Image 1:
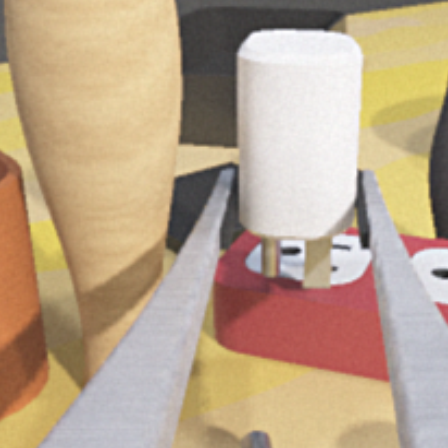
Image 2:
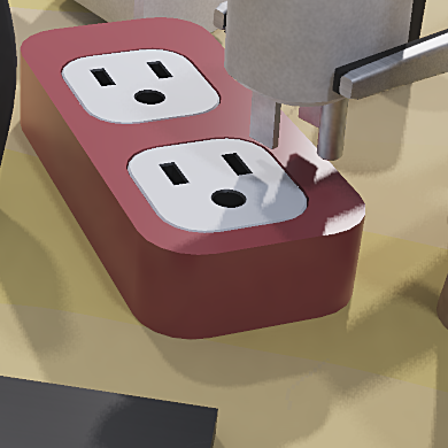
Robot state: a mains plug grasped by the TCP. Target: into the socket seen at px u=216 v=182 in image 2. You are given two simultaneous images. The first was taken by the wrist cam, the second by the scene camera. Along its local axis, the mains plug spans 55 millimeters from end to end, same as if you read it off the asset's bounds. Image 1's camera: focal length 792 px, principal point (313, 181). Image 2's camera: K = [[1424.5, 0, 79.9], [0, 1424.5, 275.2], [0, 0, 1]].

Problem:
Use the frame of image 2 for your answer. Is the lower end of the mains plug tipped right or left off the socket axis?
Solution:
Right
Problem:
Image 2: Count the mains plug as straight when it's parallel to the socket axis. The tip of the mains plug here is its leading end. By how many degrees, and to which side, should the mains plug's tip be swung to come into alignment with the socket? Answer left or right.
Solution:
2 degrees, left
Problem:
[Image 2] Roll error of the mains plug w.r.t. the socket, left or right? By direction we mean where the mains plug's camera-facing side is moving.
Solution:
Right
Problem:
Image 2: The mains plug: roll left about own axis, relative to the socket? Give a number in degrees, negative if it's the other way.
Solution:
-18
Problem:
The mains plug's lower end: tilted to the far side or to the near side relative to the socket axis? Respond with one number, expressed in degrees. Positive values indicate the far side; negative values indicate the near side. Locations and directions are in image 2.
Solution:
0
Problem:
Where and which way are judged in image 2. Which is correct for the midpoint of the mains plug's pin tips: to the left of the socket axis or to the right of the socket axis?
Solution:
Right
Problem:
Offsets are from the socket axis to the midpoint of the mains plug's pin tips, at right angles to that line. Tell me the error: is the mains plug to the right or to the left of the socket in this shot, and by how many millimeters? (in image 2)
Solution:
To the right, 16.0 millimeters
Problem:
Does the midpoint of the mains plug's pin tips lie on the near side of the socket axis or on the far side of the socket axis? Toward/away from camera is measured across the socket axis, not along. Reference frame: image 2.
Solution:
Far side
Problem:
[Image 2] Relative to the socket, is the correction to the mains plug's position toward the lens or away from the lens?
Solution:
Toward the lens
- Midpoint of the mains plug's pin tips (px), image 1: (295, 274)
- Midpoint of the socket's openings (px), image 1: (311, 253)
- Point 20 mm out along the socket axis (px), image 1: (311, 182)
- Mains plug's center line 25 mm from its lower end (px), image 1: (297, 175)
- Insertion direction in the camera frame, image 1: [0.00, 0.93, 0.36]
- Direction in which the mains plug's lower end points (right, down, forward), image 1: [-0.03, 0.94, 0.34]
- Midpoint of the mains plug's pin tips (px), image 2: (307, 143)
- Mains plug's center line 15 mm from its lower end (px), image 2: (313, 71)
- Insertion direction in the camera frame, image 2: [-0.02, 0.82, 0.57]
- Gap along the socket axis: 3.8 mm
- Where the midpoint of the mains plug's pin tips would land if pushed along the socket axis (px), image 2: (304, 161)
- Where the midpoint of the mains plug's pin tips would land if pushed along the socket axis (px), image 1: (295, 288)
